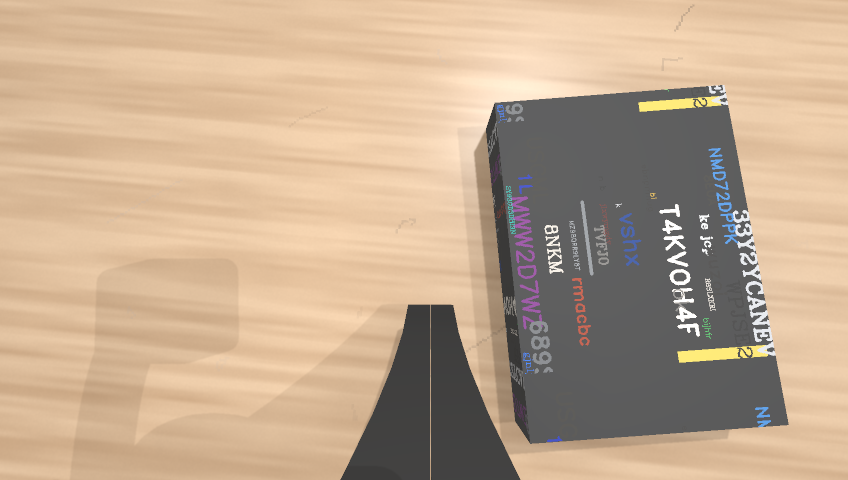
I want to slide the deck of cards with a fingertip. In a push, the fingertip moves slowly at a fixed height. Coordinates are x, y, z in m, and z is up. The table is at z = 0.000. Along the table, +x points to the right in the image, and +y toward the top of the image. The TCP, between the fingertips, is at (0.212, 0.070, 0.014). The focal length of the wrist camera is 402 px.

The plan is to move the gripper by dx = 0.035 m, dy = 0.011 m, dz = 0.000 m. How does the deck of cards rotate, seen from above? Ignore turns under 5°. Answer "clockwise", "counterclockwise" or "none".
none

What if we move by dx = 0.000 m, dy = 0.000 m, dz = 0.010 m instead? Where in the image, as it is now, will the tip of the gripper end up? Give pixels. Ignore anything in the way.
(430, 315)

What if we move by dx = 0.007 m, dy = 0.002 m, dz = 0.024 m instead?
(465, 309)
